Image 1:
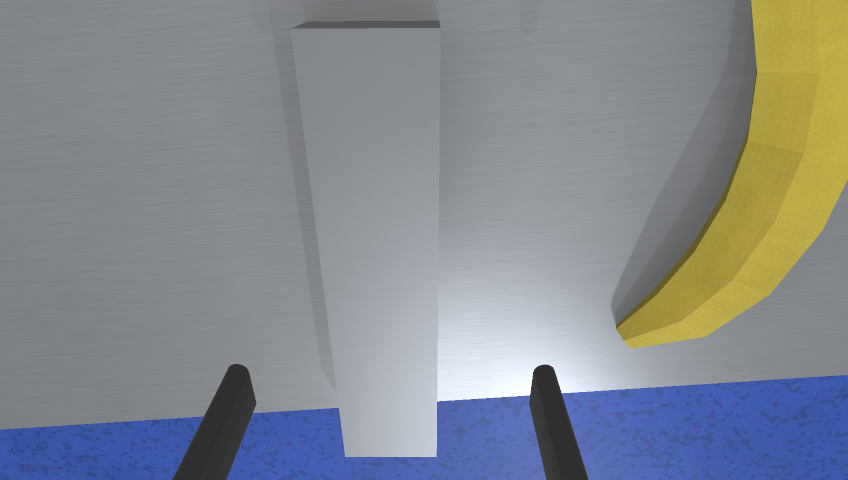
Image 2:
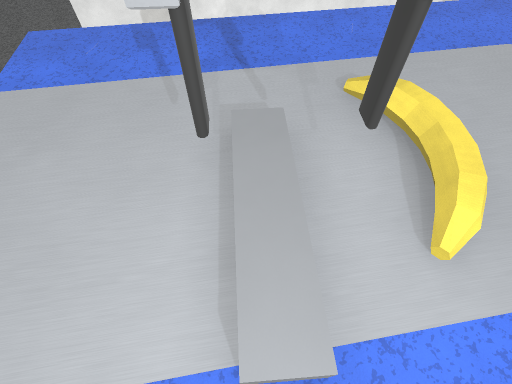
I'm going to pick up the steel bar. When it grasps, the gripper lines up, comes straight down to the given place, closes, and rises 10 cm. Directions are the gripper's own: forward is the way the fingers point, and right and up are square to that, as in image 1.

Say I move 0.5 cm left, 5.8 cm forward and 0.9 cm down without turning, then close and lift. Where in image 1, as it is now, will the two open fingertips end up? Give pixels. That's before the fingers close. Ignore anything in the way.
(292, 286) and (485, 286)

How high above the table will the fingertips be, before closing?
1.6 cm

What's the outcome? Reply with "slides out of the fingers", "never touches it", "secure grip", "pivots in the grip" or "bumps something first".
secure grip

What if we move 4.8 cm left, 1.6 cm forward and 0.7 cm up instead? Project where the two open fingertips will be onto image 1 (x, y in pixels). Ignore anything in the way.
(103, 324) and (355, 324)

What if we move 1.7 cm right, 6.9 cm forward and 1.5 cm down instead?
(355, 284) and (537, 284)
